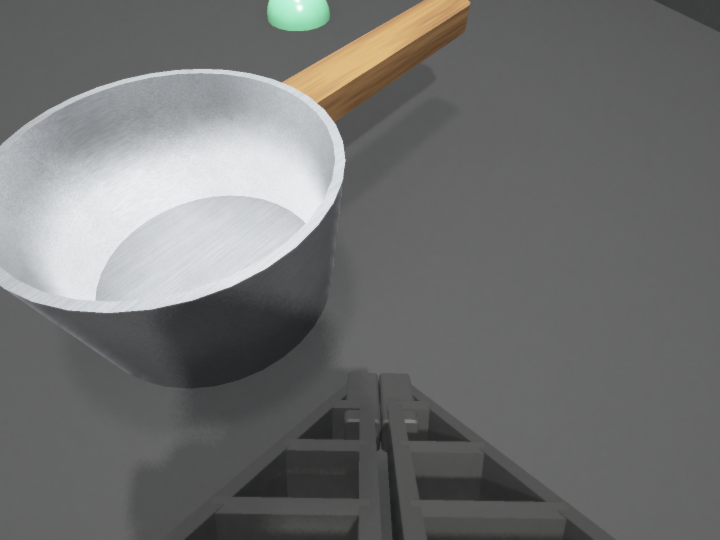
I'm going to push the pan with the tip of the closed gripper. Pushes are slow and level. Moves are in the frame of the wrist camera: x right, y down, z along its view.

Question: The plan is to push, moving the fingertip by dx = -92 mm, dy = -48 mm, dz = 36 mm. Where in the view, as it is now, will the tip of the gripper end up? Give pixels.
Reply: (108, 220)

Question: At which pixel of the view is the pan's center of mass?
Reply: (216, 225)

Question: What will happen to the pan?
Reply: It slides, and turns clockwise by about 40° (seen from above).

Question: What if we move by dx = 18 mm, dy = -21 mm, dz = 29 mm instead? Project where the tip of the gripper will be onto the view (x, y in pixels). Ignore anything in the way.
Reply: (428, 301)

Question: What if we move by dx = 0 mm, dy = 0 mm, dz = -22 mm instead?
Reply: (382, 412)

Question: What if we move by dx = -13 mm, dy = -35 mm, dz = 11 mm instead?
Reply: (330, 257)

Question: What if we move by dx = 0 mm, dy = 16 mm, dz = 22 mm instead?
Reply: (375, 419)

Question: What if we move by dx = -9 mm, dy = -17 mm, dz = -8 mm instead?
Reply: (341, 327)
